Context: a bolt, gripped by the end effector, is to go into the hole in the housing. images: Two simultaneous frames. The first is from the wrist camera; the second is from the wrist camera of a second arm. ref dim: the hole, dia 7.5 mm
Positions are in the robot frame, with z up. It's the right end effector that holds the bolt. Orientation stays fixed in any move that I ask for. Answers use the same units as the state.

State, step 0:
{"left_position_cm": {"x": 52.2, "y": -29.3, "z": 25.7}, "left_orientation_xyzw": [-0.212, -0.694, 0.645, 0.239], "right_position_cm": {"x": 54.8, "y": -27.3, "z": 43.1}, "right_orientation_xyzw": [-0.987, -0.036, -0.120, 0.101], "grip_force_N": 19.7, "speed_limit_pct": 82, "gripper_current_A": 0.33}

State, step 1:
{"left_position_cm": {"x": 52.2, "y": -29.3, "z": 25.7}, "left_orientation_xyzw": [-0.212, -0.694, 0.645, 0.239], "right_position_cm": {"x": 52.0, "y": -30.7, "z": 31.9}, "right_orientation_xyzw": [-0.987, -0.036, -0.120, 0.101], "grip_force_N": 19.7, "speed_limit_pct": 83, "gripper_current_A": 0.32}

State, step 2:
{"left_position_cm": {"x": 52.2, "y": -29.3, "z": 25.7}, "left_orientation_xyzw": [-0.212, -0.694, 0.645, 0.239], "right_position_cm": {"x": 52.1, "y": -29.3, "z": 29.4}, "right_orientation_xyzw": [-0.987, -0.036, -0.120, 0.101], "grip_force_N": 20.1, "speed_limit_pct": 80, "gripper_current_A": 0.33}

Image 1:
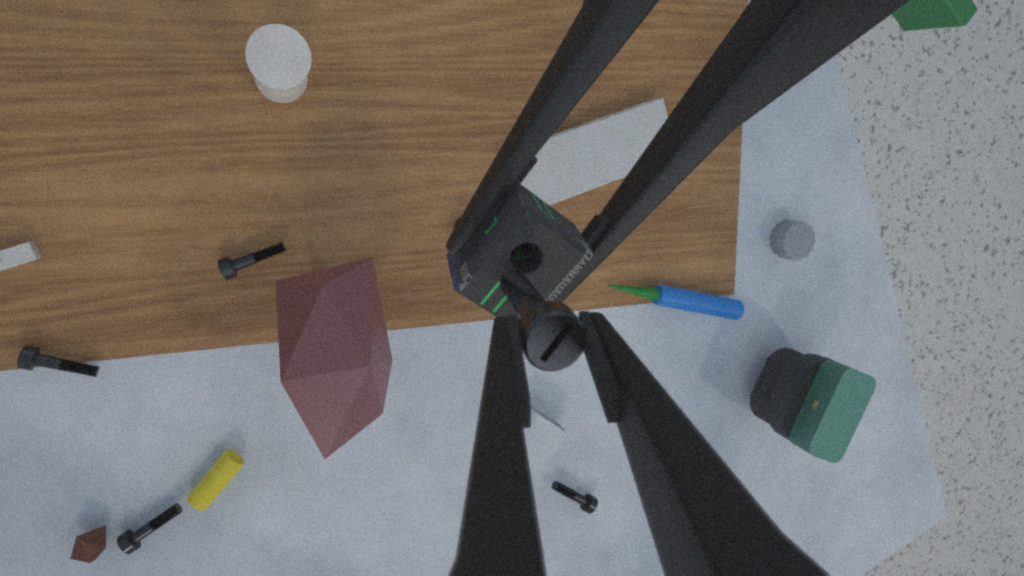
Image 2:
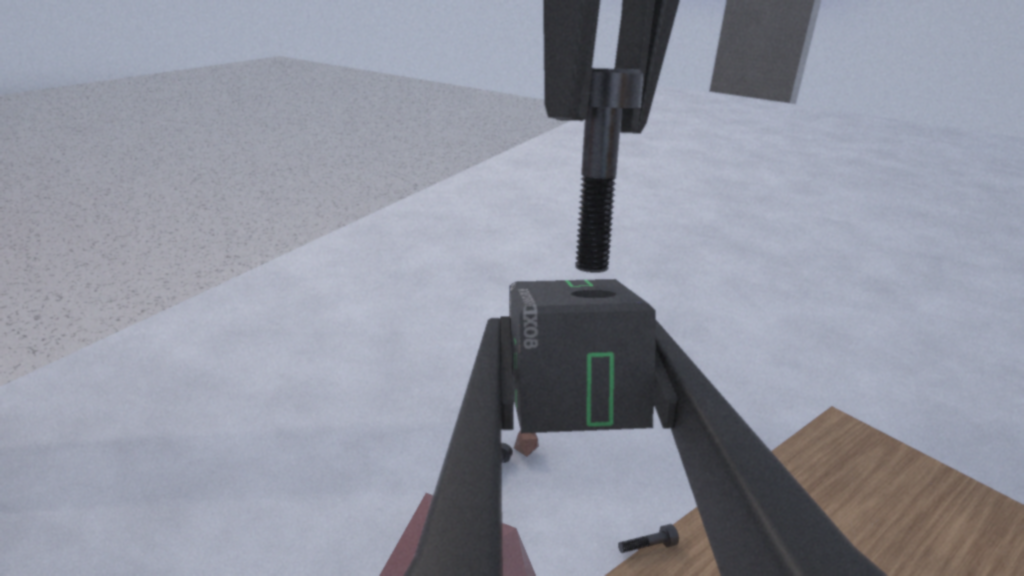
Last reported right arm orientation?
[-0.987, -0.036, -0.120, 0.101]
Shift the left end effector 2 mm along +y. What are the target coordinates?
{"x": 52.2, "y": -29.1, "z": 25.7}
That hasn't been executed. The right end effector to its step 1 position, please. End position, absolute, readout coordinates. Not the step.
{"x": 52.0, "y": -30.7, "z": 31.9}
